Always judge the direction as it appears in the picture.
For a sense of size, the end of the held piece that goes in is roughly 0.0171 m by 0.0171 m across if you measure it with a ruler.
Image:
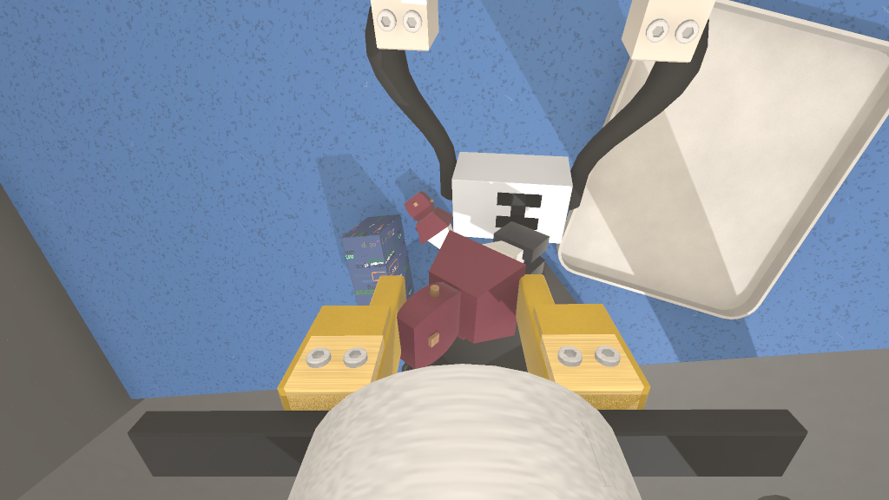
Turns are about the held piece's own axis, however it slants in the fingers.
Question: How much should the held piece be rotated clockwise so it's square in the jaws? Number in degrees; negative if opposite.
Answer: -3
